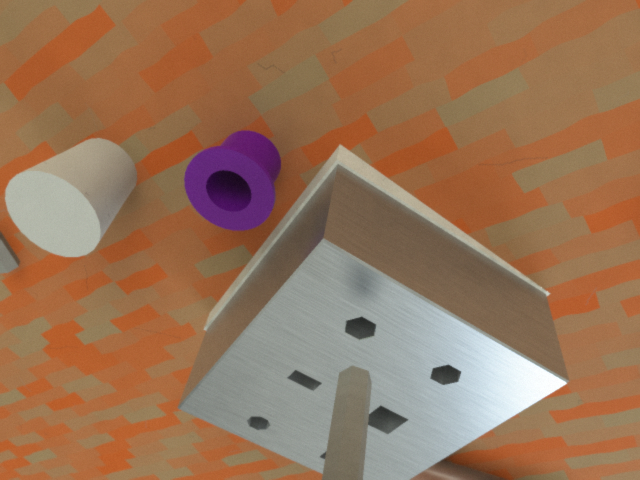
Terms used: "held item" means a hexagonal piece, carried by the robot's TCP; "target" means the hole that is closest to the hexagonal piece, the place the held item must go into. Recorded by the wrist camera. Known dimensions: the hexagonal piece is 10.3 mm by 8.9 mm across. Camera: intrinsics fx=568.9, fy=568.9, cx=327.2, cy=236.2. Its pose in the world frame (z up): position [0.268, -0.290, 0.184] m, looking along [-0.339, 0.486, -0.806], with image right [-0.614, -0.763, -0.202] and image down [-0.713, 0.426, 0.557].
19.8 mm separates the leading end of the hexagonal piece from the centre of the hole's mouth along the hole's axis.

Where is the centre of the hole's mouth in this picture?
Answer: (360, 328)

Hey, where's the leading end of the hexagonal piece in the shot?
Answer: (355, 378)

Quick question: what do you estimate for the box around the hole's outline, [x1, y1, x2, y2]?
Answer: [345, 317, 375, 339]

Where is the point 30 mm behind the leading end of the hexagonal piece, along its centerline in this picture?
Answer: (344, 464)

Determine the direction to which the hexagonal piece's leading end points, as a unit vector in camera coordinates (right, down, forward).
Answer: [0.13, -0.52, 0.85]

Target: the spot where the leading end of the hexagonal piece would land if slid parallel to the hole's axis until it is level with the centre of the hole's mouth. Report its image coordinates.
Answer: (360, 328)

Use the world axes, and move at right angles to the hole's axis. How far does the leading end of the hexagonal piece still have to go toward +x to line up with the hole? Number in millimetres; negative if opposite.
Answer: 0

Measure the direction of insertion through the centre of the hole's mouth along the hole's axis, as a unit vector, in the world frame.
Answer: [0.10, 0.03, -0.99]

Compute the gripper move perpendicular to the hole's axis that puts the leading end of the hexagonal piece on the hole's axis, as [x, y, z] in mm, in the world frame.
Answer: [0.0, -0.1, 0.0]

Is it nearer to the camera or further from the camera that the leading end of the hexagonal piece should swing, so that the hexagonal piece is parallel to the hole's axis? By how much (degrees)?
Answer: nearer, 6.7°

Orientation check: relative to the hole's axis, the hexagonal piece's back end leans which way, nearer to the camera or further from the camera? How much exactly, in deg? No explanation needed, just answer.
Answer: nearer, 6.7°

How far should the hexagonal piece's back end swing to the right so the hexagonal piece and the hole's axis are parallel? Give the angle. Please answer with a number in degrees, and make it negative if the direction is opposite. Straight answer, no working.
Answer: +1.4

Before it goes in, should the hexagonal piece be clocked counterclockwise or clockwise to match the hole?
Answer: clockwise

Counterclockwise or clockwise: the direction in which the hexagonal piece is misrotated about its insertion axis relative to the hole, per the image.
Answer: counterclockwise
